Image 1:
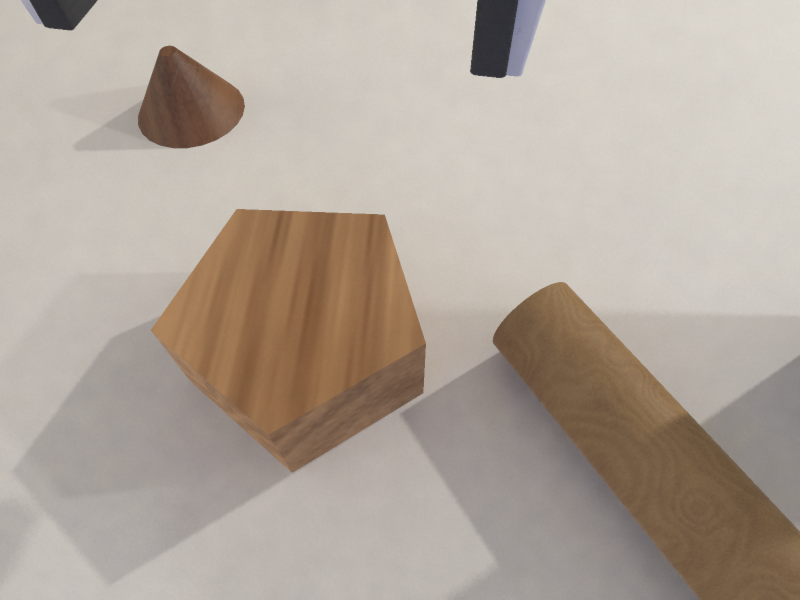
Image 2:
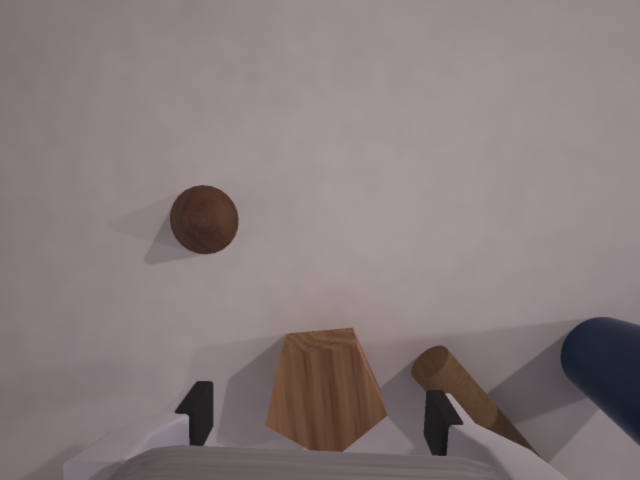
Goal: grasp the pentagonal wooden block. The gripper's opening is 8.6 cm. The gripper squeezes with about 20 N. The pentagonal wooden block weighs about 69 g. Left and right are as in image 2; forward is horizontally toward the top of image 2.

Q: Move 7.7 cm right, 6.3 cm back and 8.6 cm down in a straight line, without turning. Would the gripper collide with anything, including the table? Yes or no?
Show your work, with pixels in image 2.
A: Path of the gripper's tip: (318, 408) to (435, 421)
Height above the table: 9.2 cm to 0.6 cm
After 9.1 cm, a finger hits the pentagonal wooden block at (327, 431).
Answer: Yes
